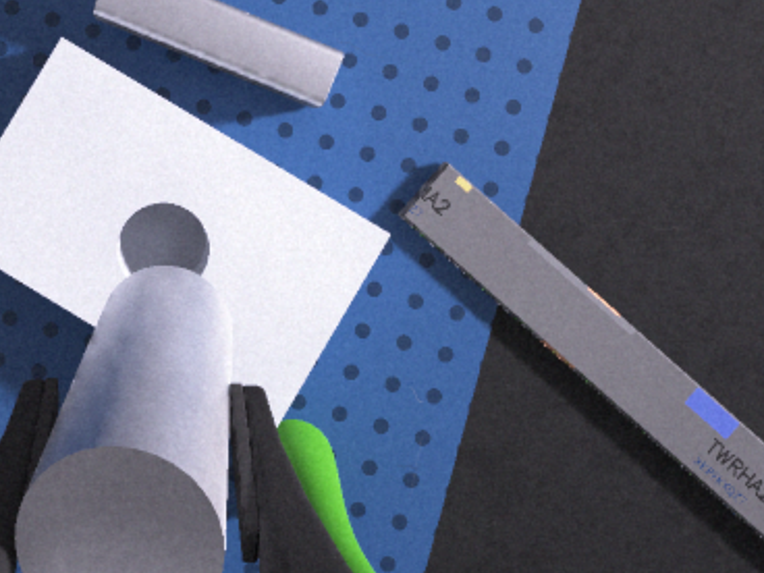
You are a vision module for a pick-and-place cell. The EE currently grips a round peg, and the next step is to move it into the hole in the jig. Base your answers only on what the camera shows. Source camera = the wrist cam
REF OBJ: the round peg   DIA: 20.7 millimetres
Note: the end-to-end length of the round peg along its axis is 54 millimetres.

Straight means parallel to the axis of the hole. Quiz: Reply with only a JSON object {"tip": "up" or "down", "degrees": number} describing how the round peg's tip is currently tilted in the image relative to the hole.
{"tip": "up", "degrees": 9.9}
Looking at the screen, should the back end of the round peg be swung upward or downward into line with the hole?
upward
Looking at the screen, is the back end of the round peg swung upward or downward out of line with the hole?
downward
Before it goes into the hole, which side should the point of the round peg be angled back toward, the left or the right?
It should be angled back toward the left.
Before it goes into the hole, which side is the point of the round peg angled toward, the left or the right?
It's angled toward the right.
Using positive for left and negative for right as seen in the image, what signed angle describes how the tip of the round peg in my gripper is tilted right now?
-5.6°
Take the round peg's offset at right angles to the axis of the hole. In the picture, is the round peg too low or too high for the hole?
It's too low in the picture.
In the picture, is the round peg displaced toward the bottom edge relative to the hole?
Yes
